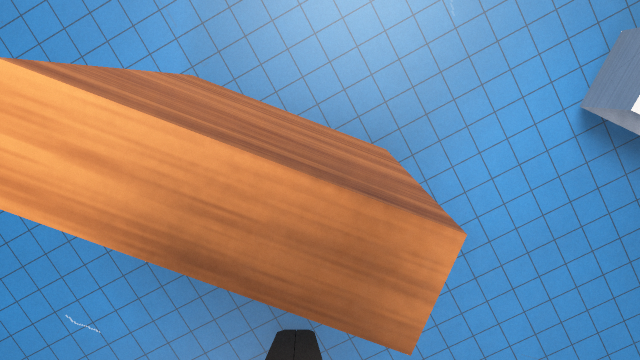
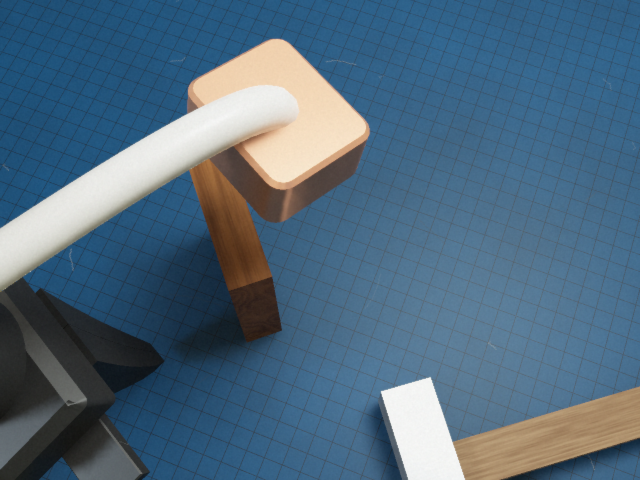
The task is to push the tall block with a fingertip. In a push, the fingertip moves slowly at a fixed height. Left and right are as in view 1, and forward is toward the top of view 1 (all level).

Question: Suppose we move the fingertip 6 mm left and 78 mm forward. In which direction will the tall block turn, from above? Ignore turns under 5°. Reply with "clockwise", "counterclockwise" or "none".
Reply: counterclockwise

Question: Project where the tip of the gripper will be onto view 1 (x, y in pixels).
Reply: (270, 64)
